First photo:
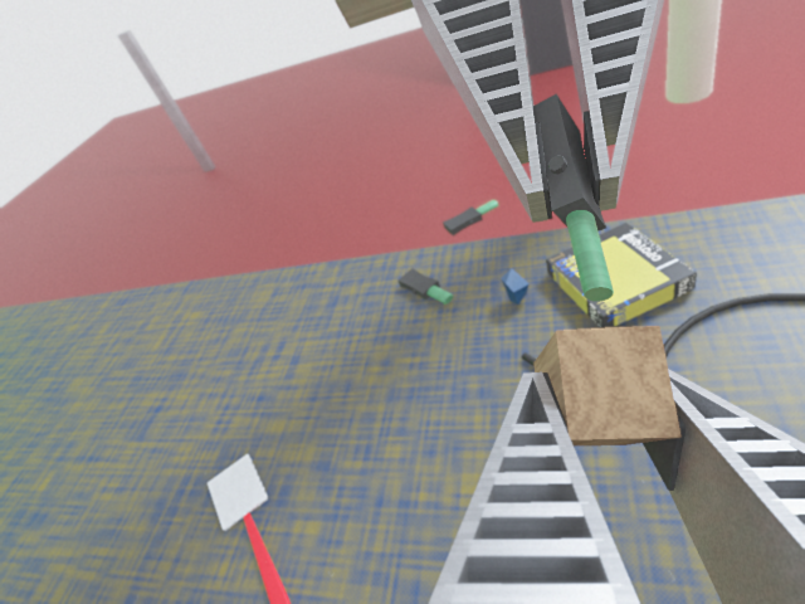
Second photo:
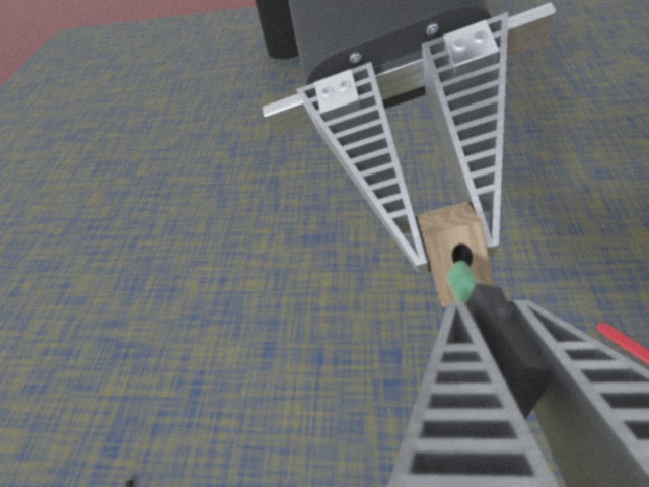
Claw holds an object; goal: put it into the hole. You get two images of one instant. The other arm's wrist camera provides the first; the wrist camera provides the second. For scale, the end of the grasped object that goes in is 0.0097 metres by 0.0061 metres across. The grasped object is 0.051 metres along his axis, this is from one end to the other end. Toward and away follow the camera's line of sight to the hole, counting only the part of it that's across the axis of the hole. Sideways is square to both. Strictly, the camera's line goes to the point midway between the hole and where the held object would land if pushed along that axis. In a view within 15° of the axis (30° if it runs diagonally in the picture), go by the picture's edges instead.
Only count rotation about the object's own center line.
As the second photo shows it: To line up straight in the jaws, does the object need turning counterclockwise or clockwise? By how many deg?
Counterclockwise, 18°
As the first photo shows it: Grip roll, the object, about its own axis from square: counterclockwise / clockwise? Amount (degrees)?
Counterclockwise, 18°
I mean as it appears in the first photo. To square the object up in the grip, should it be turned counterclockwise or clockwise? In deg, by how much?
Clockwise, 18°
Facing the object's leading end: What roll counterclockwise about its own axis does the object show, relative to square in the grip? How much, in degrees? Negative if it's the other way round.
+18
